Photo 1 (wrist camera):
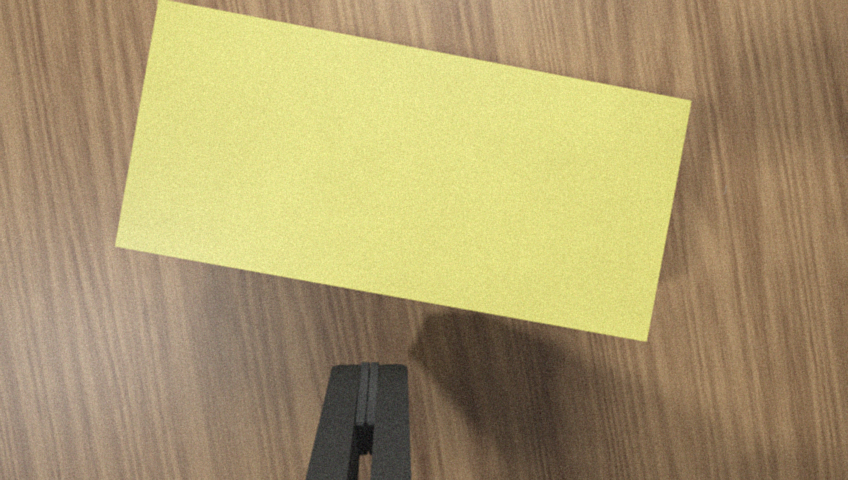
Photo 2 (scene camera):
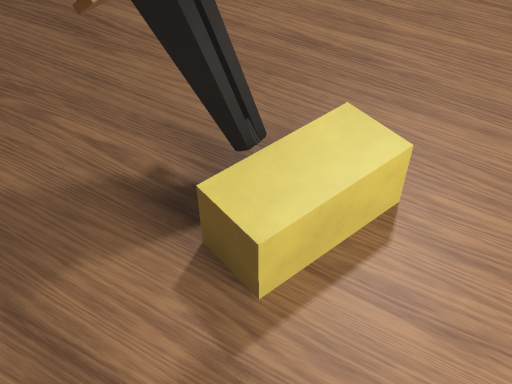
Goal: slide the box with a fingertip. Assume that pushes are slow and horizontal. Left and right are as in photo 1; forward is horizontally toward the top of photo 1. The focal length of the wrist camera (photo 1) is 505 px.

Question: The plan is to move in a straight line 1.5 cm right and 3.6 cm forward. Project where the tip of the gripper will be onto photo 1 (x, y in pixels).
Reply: (435, 230)

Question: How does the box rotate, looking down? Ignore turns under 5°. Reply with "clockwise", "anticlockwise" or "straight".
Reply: anticlockwise
